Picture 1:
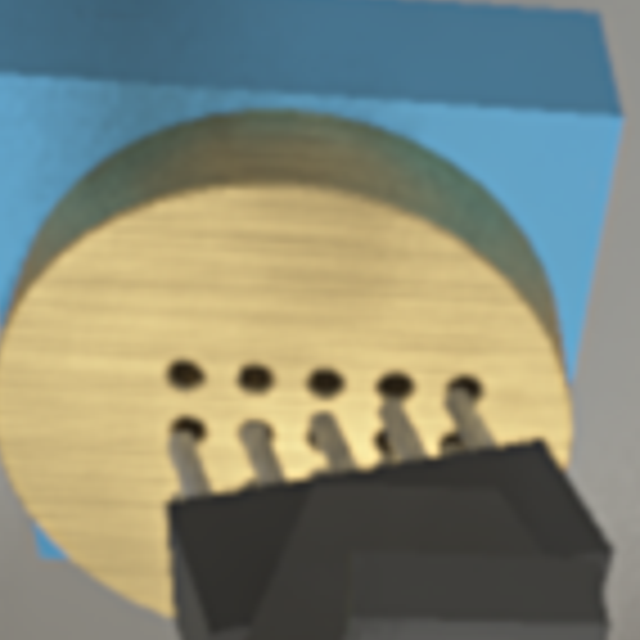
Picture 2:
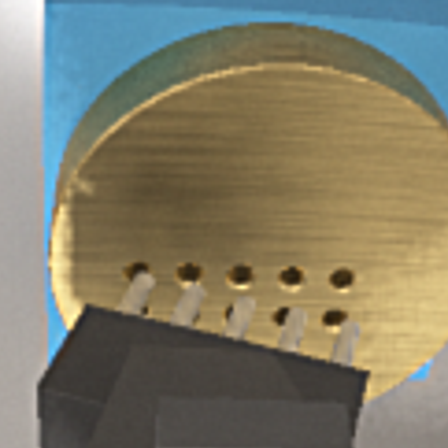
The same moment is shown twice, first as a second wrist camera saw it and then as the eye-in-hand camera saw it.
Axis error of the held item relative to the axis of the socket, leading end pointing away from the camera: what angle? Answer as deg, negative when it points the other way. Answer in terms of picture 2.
3
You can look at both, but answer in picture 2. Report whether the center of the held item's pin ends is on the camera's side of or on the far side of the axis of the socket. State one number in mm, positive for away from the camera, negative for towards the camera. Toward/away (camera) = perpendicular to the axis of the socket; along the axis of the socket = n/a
0.1
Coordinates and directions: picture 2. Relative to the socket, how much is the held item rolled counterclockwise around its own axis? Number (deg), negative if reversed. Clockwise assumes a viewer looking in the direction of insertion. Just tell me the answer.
0
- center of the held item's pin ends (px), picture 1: [320, 449]
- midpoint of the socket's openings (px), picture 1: [324, 411]
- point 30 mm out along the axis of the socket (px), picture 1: [315, 595]
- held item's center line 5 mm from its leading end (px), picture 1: [333, 476]
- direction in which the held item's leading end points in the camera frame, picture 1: [-0.33, -0.71, 0.62]
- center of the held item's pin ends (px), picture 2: [243, 324]
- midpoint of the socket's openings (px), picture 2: [238, 297]
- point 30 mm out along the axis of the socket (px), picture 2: [255, 431]
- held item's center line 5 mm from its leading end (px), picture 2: [235, 344]
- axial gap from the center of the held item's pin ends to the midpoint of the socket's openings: 6.8 mm
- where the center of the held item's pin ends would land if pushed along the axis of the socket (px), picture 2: [240, 297]
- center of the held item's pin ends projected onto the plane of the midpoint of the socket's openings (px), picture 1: [322, 411]
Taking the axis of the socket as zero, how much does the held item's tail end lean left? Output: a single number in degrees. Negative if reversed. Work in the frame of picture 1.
-19
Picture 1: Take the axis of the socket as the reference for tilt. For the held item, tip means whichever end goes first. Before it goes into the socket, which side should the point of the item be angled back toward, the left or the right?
It should be angled back toward the right.
